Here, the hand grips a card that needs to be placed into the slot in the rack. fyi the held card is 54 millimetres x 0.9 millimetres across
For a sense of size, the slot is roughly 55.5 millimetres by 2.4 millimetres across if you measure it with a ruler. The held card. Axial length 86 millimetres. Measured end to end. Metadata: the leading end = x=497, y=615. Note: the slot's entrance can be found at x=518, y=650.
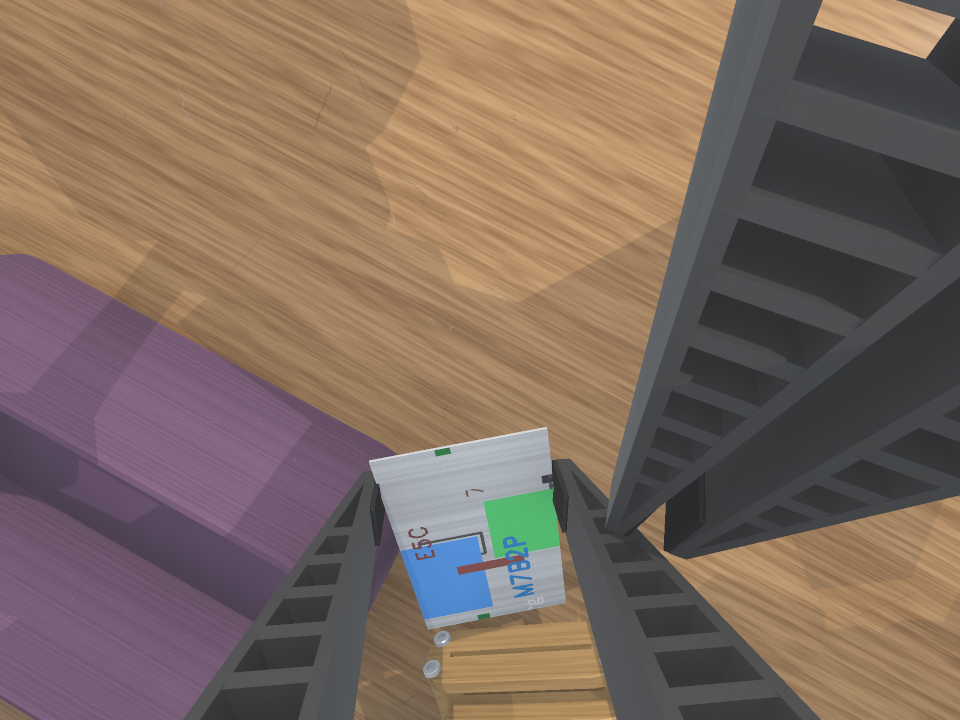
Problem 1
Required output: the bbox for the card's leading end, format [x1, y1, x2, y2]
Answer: [431, 601, 562, 629]

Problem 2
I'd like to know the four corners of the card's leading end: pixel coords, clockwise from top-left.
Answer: x=431, y=627, x=561, y=601, x=562, y=603, x=431, y=629

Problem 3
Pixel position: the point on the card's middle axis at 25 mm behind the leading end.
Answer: x=487, y=574

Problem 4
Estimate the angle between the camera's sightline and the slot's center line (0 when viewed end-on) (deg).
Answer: 47.2

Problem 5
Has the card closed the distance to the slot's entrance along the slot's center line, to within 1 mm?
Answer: No

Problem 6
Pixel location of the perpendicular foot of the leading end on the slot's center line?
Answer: x=509, y=624

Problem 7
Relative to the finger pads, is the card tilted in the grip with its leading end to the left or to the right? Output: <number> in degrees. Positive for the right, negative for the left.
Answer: 7.7

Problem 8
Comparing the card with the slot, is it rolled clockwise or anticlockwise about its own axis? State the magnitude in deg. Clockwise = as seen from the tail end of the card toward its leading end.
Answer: 14.7° anticlockwise

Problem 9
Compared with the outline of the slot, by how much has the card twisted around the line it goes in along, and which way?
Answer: Anticlockwise, 14.7°.

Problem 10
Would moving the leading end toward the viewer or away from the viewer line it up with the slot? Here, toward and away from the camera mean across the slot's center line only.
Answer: Toward

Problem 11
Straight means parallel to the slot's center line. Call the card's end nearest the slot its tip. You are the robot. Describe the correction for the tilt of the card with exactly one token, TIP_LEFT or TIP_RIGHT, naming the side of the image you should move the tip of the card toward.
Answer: TIP_RIGHT

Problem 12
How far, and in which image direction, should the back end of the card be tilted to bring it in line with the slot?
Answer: 3.4° to the left

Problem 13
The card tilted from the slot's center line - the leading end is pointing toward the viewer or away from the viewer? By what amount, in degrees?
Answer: 18.2° away

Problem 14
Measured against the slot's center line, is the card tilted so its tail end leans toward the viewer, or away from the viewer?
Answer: Toward

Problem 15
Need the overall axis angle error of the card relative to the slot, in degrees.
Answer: 18.5
